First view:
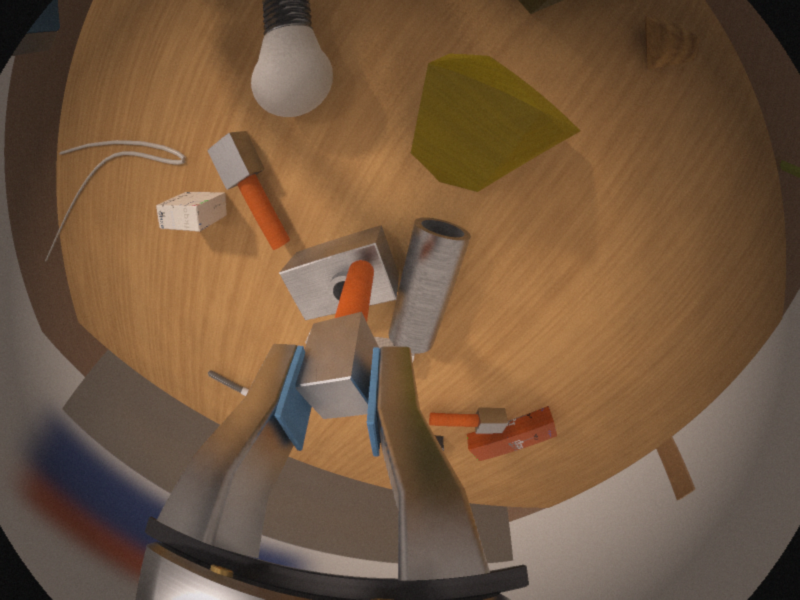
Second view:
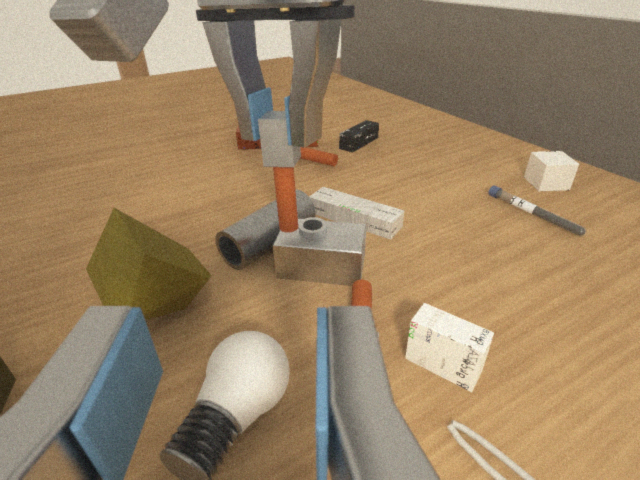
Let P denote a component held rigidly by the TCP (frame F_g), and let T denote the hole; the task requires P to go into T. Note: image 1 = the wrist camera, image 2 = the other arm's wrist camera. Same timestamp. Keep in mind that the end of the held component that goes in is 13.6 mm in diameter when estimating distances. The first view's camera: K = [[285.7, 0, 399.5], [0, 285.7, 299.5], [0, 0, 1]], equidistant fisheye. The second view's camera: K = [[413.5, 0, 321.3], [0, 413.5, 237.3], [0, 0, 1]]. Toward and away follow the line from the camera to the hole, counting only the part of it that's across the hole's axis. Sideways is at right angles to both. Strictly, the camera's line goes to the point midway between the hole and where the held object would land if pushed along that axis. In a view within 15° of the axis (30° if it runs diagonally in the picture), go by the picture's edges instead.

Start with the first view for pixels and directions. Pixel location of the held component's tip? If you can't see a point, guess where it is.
(361, 271)
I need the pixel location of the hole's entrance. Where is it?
(345, 292)
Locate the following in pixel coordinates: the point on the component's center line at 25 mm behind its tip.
(355, 299)
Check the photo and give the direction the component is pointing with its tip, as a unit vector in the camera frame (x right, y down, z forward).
[0.00, -0.58, 0.81]
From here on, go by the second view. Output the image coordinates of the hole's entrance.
(312, 224)
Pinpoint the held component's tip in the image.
(289, 227)
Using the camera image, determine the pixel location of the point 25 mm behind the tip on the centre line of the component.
(286, 196)
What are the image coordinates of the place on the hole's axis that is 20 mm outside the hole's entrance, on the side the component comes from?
(311, 201)
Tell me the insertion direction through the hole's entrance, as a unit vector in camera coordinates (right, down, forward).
[0.02, 0.82, 0.57]
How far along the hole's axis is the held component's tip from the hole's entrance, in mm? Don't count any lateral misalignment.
3.2 mm
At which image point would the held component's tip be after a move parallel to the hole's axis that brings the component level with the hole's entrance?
(289, 231)
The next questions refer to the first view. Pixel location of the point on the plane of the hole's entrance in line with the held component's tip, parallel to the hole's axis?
(362, 268)
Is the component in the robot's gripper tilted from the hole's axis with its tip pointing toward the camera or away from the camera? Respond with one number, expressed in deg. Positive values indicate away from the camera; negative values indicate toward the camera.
-1
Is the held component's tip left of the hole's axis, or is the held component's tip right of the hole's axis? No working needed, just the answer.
right
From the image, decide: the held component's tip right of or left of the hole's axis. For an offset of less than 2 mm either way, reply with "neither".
right
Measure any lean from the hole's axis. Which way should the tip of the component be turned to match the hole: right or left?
Right
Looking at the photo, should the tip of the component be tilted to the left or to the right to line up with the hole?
To the right.
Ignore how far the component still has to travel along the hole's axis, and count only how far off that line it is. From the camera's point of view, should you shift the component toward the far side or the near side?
The far side
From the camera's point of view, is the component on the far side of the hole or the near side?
The near side
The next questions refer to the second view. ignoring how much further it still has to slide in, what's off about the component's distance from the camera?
it's too close
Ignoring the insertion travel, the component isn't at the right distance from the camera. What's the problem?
It's too close to the camera.
